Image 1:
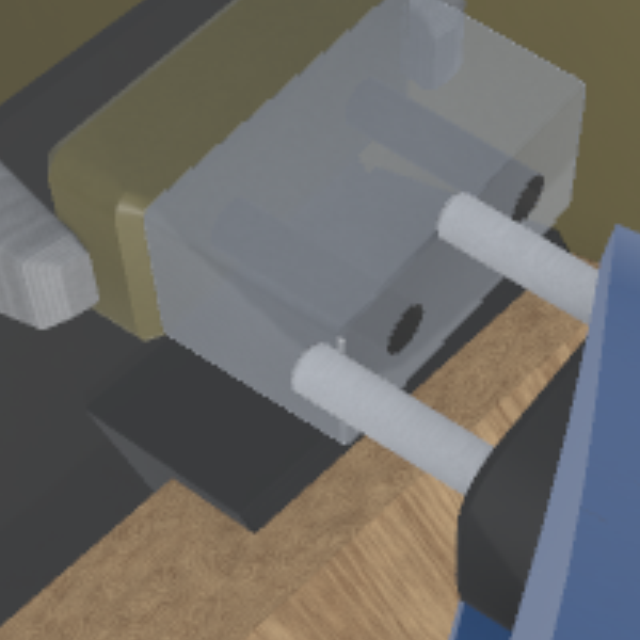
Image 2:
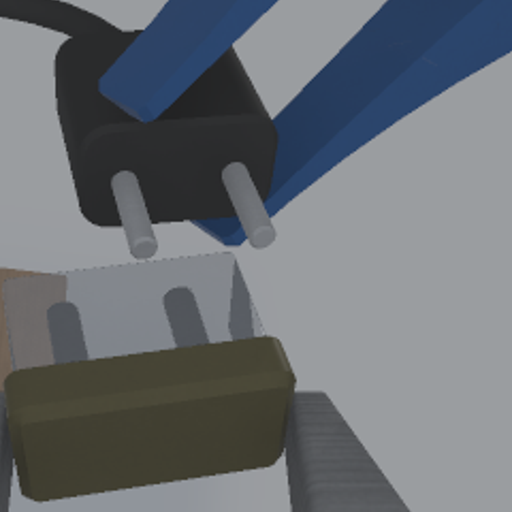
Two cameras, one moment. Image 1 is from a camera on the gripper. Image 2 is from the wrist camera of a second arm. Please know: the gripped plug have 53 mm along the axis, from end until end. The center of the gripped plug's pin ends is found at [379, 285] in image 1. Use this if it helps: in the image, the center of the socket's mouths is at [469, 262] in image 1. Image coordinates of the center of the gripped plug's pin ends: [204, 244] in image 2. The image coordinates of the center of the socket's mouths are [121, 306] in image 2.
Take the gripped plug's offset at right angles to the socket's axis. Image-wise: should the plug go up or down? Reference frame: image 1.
Up
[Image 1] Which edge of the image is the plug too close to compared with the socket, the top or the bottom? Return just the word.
bottom
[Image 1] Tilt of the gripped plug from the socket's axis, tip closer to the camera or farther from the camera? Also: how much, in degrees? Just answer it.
0°
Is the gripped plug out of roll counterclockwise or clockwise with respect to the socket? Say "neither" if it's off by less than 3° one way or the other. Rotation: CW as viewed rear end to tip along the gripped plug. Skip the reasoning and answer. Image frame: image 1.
neither
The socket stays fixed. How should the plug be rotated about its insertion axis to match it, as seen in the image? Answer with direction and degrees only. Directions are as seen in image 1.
clockwise 2 degrees
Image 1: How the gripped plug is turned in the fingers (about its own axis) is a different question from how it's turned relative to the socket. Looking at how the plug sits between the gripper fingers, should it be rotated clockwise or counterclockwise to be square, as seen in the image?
Clockwise
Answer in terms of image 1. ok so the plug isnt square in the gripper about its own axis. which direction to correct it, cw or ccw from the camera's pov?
cw
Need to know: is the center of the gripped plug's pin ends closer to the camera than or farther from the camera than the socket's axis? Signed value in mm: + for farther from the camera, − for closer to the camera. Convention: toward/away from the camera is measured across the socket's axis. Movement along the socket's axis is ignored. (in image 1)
-16
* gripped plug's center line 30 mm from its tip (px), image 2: [166, 141]
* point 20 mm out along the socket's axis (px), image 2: [102, 232]
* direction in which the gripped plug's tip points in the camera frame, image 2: [0.19, 0.74, -0.64]
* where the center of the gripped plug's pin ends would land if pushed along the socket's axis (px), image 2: [204, 245]
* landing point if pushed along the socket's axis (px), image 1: [377, 284]
